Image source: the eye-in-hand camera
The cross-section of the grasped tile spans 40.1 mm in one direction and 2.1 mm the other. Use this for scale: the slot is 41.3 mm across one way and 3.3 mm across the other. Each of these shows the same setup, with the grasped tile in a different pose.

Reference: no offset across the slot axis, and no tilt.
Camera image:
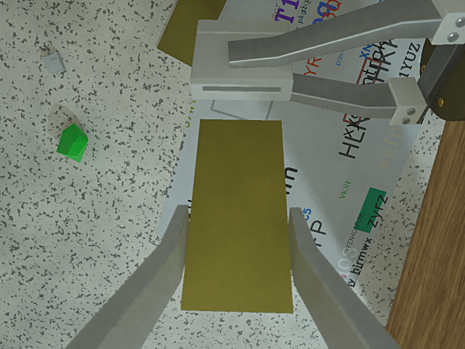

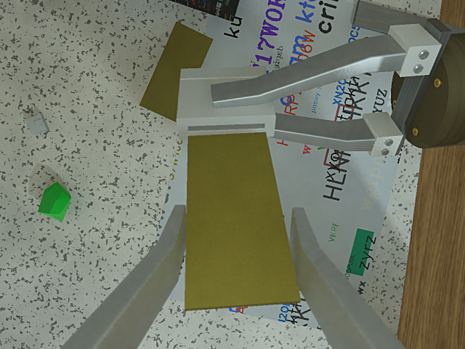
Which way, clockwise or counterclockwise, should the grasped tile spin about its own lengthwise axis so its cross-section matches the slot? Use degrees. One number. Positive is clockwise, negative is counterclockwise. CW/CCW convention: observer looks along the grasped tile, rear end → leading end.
0
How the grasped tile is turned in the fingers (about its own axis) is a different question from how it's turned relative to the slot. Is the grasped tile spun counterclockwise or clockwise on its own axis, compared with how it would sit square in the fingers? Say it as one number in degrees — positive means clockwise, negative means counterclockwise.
0
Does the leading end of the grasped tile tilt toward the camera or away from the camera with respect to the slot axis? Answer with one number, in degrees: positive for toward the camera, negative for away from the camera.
0
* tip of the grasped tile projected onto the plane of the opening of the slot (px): (226, 121)
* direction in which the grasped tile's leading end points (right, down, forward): [-0.07, -0.72, 0.69]
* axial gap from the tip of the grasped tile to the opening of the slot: 11.5 mm

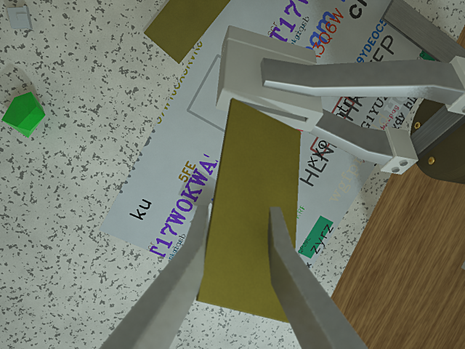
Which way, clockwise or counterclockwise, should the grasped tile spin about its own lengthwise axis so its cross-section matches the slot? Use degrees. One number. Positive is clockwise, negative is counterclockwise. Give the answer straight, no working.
-14
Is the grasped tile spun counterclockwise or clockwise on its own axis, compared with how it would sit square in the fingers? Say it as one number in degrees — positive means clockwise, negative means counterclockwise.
30
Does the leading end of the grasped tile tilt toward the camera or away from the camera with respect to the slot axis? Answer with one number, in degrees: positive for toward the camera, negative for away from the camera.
4
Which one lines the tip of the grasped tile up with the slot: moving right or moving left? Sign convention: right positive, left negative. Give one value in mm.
1.3
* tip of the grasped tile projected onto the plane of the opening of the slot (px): (266, 103)
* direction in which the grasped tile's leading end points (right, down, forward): [0.13, -0.86, 0.49]
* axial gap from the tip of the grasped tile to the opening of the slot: 8.3 mm

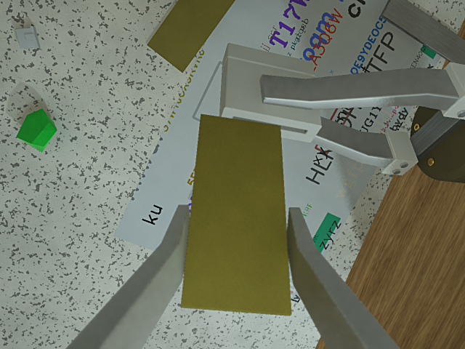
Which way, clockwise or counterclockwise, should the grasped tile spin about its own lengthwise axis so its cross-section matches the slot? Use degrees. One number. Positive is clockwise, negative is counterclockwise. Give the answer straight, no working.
4
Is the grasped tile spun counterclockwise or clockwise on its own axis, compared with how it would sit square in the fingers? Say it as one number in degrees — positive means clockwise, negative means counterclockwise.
11
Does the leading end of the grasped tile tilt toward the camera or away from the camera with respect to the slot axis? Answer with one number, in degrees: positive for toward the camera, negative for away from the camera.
-1
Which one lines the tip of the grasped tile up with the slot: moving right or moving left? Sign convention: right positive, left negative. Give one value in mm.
14.9
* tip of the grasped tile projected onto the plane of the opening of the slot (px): (241, 109)
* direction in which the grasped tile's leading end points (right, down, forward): [0.03, -0.83, 0.56]
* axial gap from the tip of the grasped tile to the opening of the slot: 7.3 mm

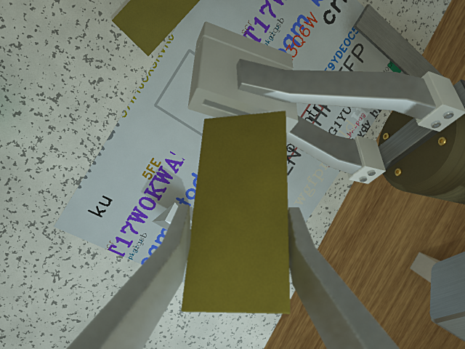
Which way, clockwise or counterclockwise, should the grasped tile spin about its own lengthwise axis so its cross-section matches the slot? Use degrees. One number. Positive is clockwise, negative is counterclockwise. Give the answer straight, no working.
35
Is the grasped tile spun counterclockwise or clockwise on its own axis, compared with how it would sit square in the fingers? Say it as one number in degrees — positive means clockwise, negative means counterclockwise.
-12
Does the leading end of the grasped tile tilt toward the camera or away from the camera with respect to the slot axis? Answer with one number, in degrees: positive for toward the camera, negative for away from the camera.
4
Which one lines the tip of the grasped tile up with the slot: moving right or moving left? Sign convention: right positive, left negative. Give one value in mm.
-0.2
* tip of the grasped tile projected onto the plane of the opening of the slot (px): (244, 114)
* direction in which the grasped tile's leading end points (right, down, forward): [0.06, -0.86, 0.51]
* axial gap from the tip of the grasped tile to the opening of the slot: 1.0 mm

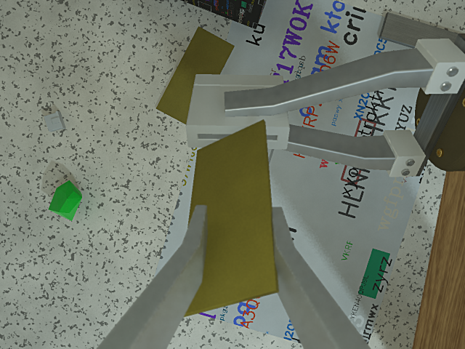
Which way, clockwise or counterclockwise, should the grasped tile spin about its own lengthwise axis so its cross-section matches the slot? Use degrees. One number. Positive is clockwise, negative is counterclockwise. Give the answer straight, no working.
31
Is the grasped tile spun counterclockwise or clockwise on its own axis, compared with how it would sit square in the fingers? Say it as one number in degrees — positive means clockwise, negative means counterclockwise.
-31
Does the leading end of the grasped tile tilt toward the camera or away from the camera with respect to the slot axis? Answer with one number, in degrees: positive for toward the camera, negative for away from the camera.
0
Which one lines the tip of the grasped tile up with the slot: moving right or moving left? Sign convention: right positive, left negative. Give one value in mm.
3.8
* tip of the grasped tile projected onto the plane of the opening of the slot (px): (230, 134)
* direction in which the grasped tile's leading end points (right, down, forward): [0.01, -0.71, 0.71]
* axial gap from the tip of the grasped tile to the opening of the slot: 1.4 mm

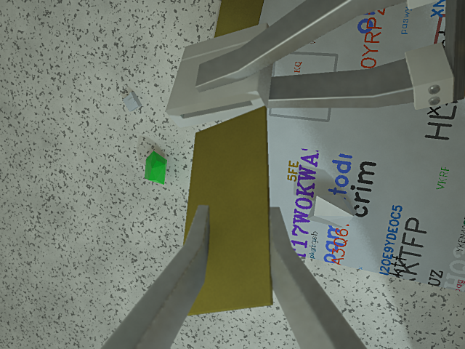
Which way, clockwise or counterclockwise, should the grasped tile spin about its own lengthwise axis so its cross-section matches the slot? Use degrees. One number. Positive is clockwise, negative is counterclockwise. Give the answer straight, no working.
7
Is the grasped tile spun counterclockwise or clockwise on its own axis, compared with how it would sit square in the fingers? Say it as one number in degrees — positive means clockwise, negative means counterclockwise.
-31
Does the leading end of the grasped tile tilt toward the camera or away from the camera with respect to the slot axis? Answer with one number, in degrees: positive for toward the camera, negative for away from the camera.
-4
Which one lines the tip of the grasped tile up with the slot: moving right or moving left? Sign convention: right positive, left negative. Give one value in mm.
-8.3
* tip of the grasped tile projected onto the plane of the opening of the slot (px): (232, 107)
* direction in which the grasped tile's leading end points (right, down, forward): [0.03, -0.83, 0.56]
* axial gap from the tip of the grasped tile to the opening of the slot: 8.6 mm

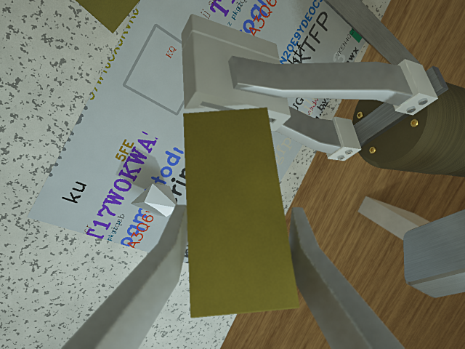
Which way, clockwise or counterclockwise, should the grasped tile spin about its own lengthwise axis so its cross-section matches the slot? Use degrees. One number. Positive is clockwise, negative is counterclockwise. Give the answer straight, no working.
28
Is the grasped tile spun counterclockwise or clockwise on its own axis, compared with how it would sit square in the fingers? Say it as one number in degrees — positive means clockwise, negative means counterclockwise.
0
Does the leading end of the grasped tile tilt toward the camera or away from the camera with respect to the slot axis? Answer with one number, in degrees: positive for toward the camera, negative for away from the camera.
0
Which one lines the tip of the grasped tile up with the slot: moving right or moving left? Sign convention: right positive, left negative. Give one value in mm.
6.7
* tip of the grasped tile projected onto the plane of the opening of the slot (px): (224, 106)
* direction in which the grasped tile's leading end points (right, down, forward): [-0.09, -0.89, 0.45]
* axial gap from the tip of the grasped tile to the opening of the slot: 2.8 mm
